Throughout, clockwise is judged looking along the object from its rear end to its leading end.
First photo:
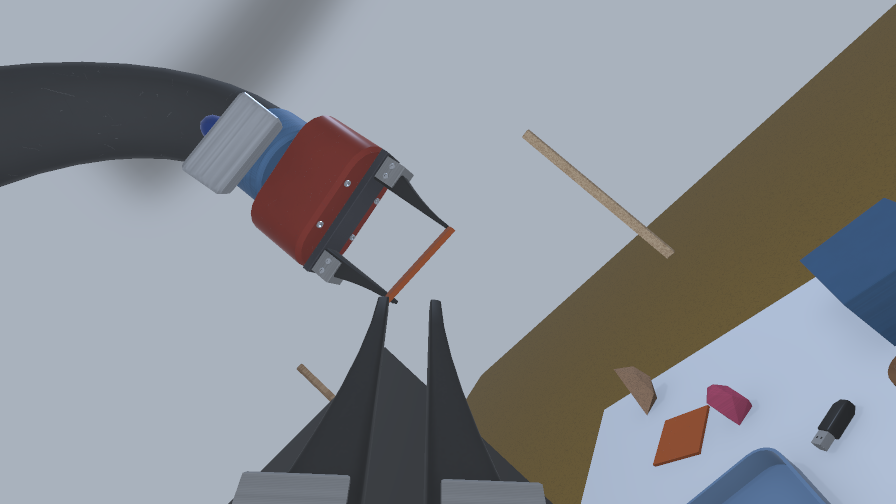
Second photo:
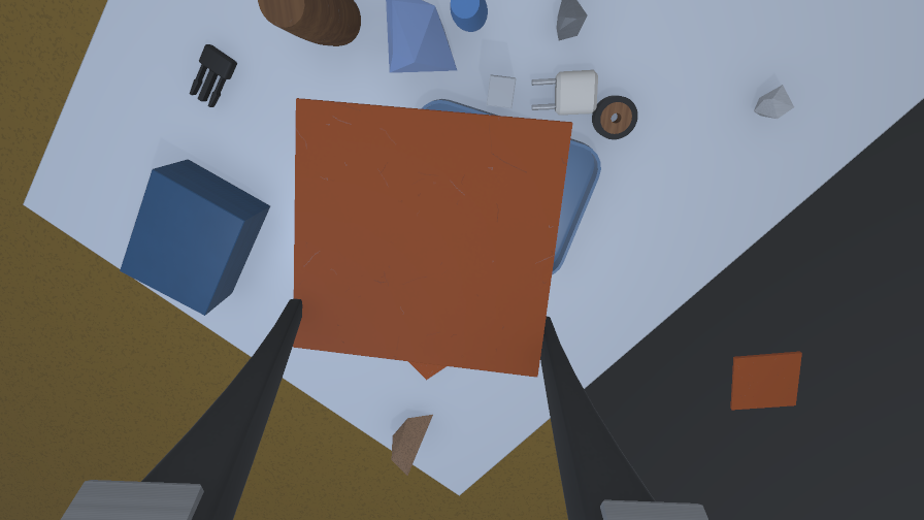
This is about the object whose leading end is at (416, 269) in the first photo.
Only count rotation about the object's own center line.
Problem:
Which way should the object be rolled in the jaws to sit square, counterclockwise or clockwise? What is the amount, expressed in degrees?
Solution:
Clockwise, 8°
